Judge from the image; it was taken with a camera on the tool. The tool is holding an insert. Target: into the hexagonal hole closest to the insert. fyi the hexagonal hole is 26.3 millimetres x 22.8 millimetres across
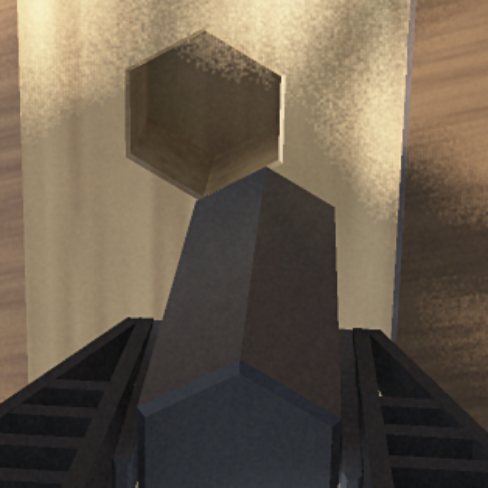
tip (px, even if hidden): (264, 239)
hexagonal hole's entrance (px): (204, 116)
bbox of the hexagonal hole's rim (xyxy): [129, 36, 280, 193]
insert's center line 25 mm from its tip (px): (255, 317)
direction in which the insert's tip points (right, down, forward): [0.08, -0.25, 0.96]
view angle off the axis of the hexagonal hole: 18°
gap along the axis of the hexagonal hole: 10.4 mm
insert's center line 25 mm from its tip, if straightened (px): (255, 317)
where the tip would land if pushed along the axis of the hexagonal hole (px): (267, 212)
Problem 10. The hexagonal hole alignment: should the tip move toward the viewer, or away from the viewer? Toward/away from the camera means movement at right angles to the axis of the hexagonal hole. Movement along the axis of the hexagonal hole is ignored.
toward
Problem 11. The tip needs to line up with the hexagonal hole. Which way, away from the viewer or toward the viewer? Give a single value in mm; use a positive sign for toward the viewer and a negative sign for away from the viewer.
+13.0
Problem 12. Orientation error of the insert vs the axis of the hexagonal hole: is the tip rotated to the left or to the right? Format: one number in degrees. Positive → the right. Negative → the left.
0
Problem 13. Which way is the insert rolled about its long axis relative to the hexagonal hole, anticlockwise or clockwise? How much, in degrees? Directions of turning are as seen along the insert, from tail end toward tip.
0°
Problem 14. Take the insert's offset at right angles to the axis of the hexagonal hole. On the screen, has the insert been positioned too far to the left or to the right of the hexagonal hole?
It has been positioned too far to the right.
